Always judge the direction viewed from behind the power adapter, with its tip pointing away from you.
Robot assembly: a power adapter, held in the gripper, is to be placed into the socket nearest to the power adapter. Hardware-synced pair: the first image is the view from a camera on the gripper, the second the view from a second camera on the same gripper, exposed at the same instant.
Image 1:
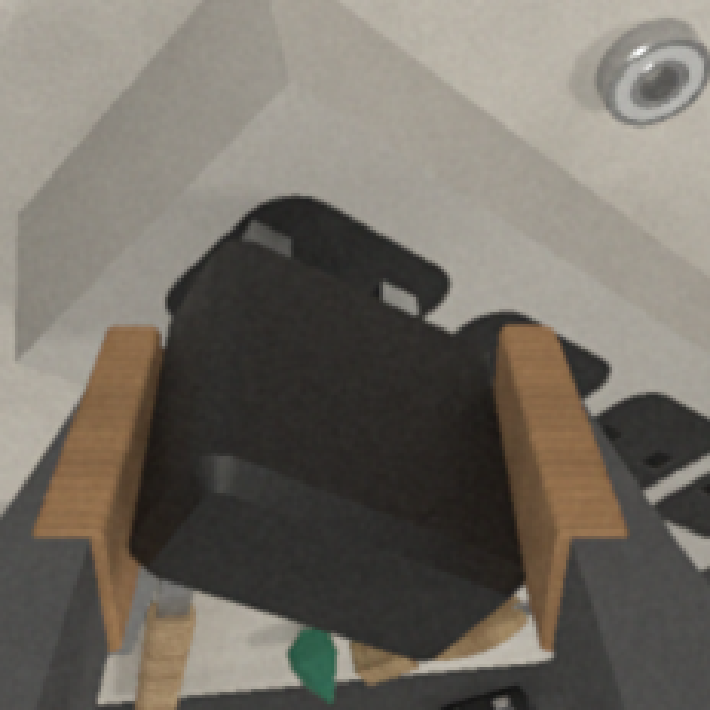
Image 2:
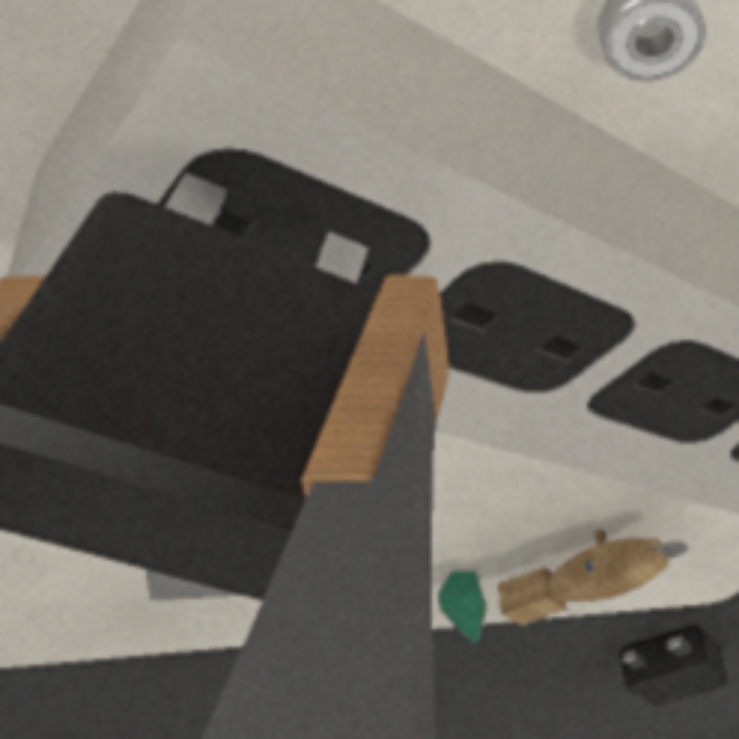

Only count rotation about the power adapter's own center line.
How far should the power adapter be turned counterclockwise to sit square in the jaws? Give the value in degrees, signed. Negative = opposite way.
+31
